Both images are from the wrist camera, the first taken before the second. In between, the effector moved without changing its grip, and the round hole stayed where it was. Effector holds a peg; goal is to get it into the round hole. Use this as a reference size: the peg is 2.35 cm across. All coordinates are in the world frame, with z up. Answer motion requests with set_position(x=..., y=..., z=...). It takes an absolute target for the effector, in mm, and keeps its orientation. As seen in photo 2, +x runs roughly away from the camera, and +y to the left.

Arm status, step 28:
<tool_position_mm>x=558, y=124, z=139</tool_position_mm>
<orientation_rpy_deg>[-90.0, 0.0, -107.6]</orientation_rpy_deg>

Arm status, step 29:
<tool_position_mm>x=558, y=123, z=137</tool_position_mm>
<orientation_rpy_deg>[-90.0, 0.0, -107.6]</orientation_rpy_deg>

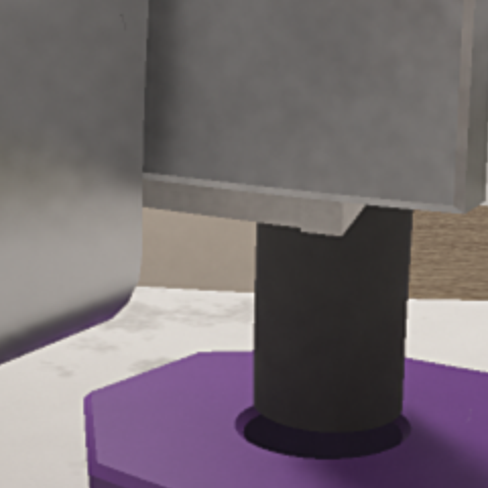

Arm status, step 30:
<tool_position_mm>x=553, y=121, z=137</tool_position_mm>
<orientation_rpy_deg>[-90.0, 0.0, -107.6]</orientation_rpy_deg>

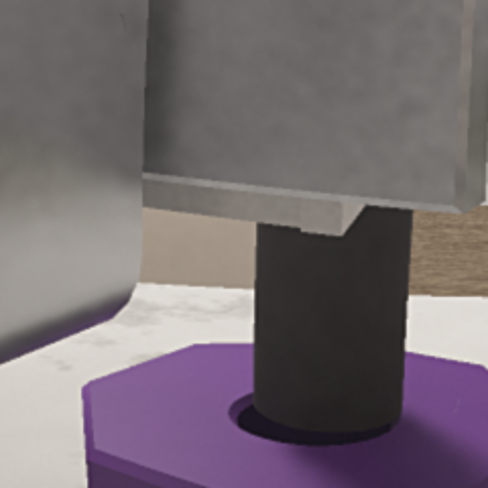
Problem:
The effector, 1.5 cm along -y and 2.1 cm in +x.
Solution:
set_position(x=574, y=106, z=137)
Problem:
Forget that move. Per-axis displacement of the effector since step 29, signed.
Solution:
x=-5, y=-2, z=0
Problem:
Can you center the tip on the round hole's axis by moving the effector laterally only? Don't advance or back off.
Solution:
set_position(x=552, y=123, z=137)
